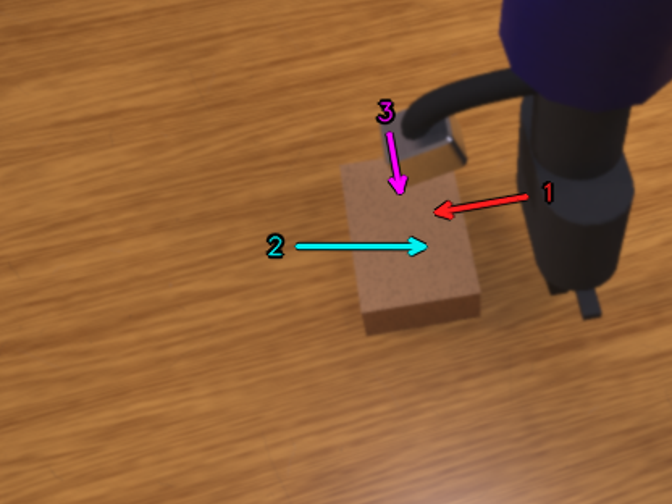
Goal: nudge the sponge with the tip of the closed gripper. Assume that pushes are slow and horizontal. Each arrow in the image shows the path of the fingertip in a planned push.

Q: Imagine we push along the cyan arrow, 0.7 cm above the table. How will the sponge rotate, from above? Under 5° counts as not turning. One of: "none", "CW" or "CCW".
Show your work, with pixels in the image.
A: The push goes from (297, 246) to (423, 246).
In the image, it goes mostly right.
The center of mass is at (408, 239). Projected to the push's height, it's at (409, 246).
The push's line passes through the center of mass.
Pushing right, through the center of mass, slides it with almost no turn.
Answer: none
